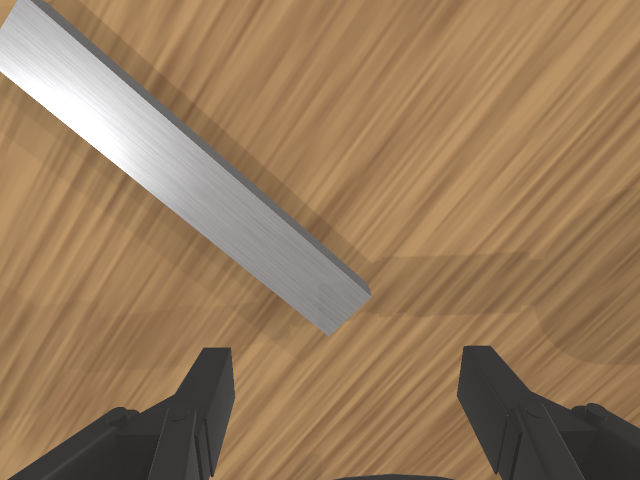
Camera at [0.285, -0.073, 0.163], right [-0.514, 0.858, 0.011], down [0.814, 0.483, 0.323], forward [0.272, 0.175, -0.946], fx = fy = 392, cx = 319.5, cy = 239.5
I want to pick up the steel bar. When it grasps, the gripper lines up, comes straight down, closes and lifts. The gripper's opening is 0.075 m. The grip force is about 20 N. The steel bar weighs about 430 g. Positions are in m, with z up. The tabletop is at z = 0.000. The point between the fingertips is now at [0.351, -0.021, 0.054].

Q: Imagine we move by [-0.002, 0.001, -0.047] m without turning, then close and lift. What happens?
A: It slips out as the fingers close.

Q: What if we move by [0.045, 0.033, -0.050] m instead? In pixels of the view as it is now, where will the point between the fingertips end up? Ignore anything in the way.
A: [346, 402]

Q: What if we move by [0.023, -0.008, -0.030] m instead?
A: [295, 358]

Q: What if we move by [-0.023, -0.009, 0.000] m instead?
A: [362, 307]
